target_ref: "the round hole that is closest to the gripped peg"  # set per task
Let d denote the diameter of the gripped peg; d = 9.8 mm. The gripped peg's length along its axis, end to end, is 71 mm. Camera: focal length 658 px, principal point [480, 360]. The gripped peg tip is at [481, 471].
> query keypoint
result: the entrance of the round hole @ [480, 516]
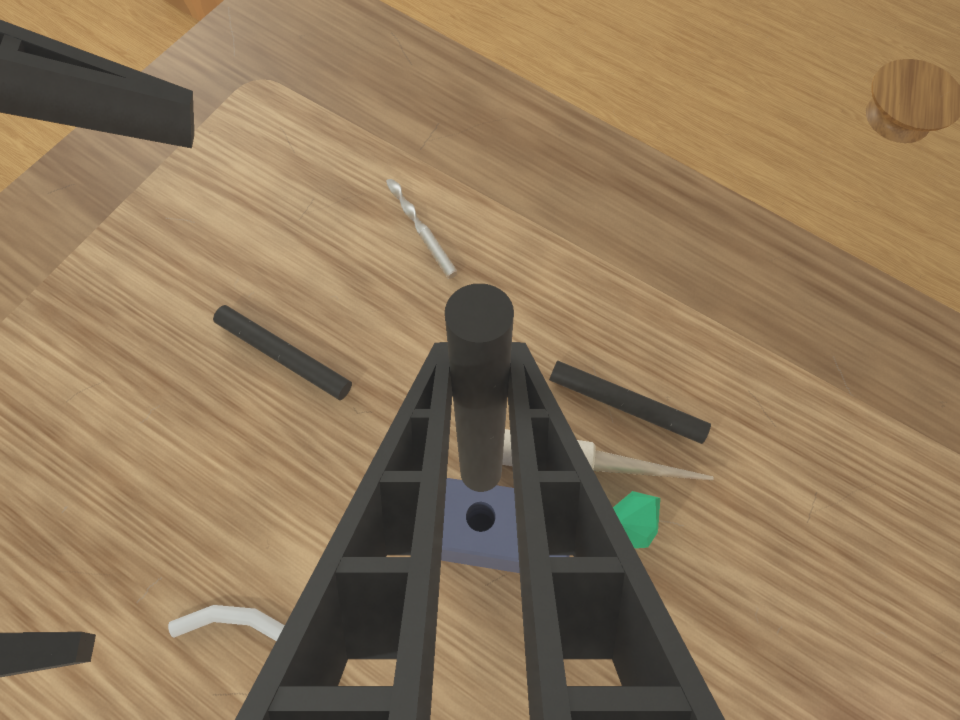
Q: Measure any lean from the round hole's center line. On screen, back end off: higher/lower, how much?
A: Higher, 6°
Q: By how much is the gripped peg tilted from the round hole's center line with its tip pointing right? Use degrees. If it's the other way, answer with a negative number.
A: 0
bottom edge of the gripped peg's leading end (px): [481, 491]
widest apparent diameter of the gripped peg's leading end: 41 px
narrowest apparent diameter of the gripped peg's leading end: 40 px
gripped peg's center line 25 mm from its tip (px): [480, 432]
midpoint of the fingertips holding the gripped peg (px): [479, 367]
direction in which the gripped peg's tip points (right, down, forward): [0.00, 0.47, 0.88]
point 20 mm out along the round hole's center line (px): [480, 507]
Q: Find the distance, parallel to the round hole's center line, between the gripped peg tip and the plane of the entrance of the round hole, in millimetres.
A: Hard to tell from nearly end-on: about 58 to 82 mm. A look from the side would settle it.
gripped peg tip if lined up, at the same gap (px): [481, 471]
